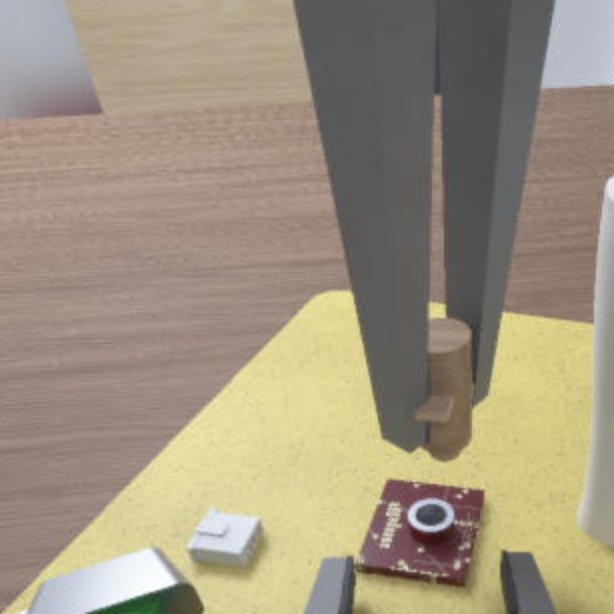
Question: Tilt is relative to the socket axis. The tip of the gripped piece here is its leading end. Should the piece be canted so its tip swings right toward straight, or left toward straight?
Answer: Left
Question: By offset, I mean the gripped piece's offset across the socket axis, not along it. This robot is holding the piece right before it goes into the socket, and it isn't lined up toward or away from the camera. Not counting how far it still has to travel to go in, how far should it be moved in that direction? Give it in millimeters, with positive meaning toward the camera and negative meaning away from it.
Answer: +1.8 mm
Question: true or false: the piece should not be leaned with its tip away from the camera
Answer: true
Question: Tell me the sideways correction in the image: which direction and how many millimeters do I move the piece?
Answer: Left, 4.8 mm
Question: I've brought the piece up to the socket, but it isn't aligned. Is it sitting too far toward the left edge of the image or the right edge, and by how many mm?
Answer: The right edge, 4.8 mm
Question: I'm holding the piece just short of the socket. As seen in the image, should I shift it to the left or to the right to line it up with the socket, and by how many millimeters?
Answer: To the left, 4.8 mm
